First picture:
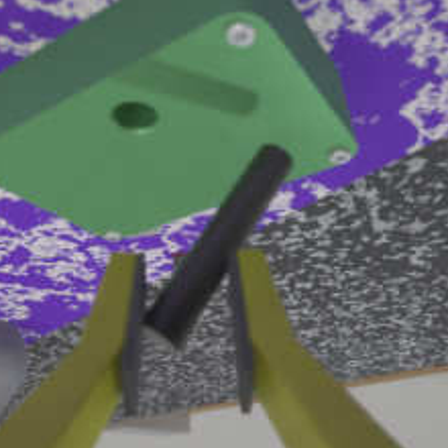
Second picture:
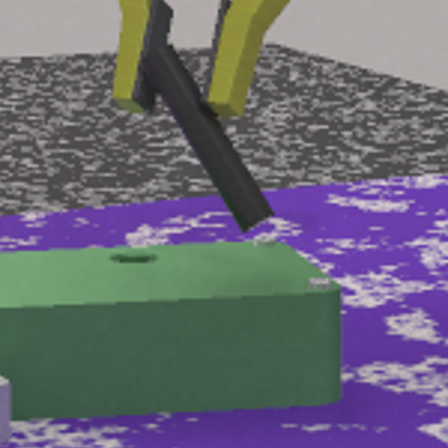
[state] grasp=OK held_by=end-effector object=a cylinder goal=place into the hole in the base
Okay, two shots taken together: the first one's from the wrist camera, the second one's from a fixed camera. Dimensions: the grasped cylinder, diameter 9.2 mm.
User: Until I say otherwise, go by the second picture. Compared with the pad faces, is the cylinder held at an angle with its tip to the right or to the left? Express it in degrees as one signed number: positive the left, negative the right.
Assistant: -33

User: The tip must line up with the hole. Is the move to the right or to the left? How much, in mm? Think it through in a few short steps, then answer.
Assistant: Tip at (259, 223), hole at (134, 257)
Gap along the axis ≈ 11.1 mm
Pushed straight in, it lands at (259, 269)
Its miss has a component of 125.0 px to the right
Scale that way ≈ 4.08 px/mm
Offset = 125.0 / 4.08 = 30.6 mm
So: 30.6 mm left

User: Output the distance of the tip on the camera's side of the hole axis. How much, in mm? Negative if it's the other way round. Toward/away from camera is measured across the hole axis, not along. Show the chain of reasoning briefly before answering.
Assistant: The second picture: tip at (259, 223), hole at (134, 257)
The first picture: tip at (276, 157), hole at (134, 118)
Let g be the gap along the axis, d the offset away from the second picture's camera, and s the offset to the right in the second picture
s ≈ 30.6 mm
In the second picture it looks 7.9 mm out along the axis: 0.98 g + 0.2 d = 7.9
In the first picture it looks 6.6 mm out along the axis: 0.78 g - 0.53 d - 0.32 s = 6.6
Solving: g = 11.1 mm, d = -14.7 mm
So: +14.7

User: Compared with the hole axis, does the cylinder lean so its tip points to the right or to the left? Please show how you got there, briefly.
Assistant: Tip at (259, 223)
30 mm back along its center line: (195, 118)
If it were straight, that would be at (258, 101)
The difference has a component of 62.8 px to the left
At about 4.16 px/mm, that's 62.8 / 4.16 = 15.1 mm
Its rear end leans asin(15.1 / 30) = 30° that way, so its tip points to the right
So: right

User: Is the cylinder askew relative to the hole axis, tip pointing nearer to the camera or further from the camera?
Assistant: nearer
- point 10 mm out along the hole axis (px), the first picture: (132, 151)
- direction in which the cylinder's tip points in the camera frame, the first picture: [0.53, -0.68, 0.51]
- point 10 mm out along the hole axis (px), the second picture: (133, 218)
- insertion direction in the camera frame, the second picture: [0.03, 0.99, 0.16]
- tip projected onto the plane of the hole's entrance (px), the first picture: (271, 120)
